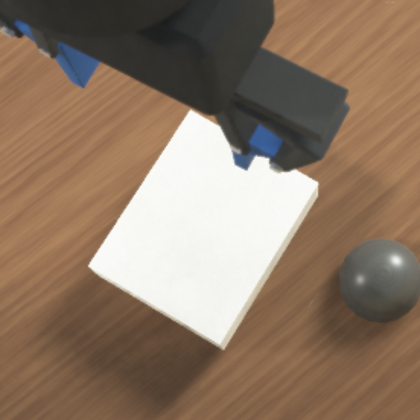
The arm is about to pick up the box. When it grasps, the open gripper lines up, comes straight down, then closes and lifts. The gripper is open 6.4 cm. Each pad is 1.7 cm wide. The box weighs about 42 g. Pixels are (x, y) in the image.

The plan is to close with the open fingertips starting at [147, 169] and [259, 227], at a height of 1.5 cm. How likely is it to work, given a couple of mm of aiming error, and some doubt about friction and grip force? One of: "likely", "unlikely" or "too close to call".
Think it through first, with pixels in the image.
Way in: a finger hits the box at [267, 208].
Answer: unlikely
